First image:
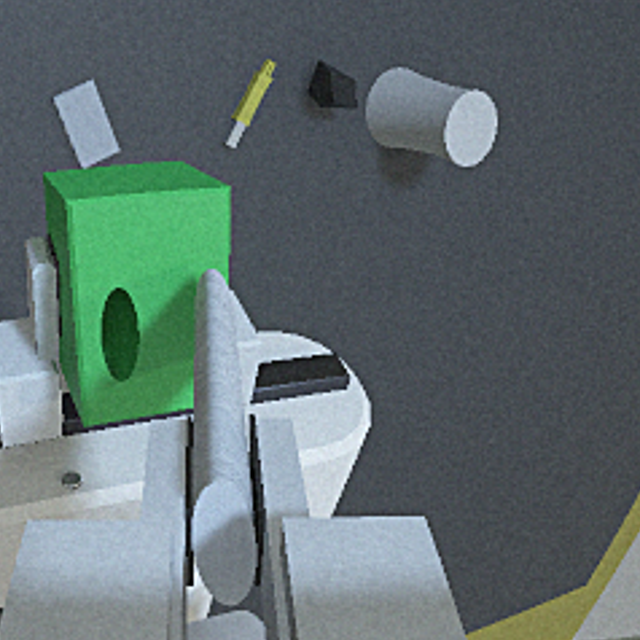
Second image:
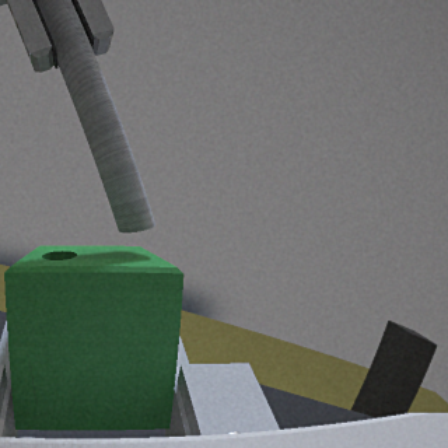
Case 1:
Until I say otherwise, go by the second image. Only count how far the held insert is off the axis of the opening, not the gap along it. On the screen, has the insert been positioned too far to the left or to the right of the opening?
It has been positioned too far to the right.

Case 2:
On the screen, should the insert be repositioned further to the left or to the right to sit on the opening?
It should be repositioned further to the left.

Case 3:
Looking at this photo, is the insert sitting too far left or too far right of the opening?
It's sitting too far right.

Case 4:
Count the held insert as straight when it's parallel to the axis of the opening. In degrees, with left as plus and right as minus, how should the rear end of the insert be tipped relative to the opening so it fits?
-19°

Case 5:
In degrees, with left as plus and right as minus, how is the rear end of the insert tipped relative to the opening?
+19°

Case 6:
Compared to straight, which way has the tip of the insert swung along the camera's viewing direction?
Away from the camera

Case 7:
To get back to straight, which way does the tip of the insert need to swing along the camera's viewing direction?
Toward the camera

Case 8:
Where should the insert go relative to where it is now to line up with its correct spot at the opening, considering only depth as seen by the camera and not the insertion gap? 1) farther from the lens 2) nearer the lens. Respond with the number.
2

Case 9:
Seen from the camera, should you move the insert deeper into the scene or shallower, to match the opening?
Shallower
